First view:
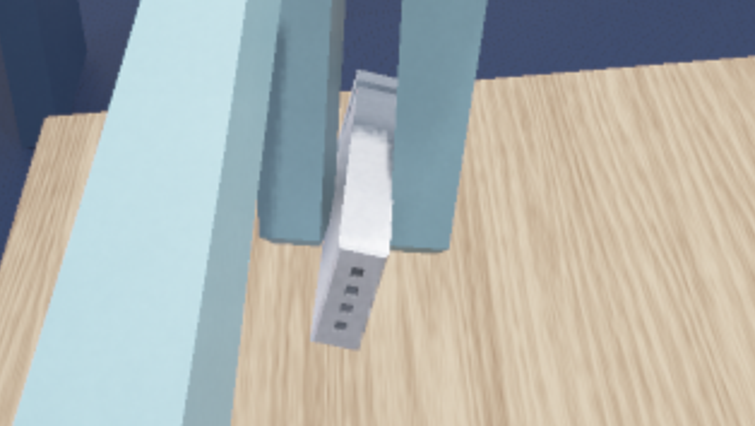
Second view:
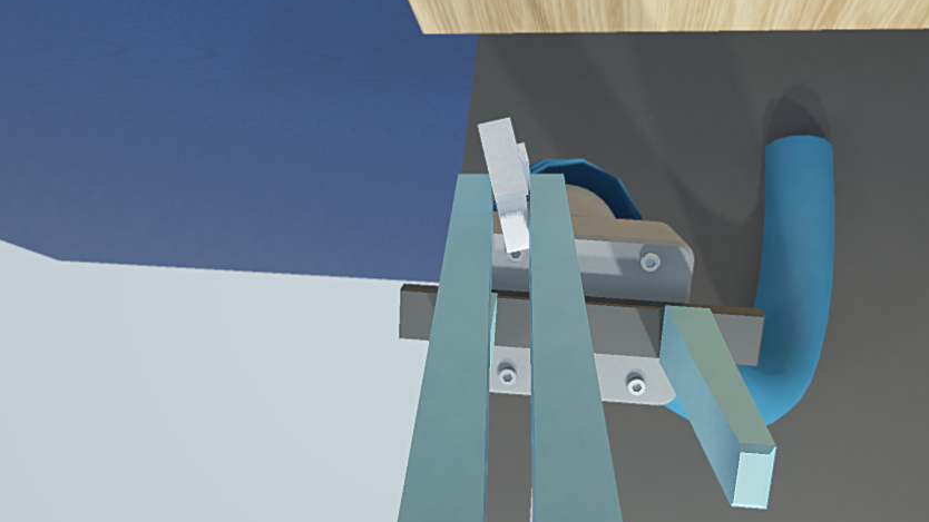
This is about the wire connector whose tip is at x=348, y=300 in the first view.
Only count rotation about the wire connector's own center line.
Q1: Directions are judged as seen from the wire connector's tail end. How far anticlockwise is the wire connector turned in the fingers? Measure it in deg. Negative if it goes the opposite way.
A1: 13

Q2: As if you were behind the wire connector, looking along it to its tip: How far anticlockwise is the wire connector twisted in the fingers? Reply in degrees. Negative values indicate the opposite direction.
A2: 13

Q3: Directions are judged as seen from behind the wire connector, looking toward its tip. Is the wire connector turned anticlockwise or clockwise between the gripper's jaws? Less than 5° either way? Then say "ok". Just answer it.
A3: Anticlockwise
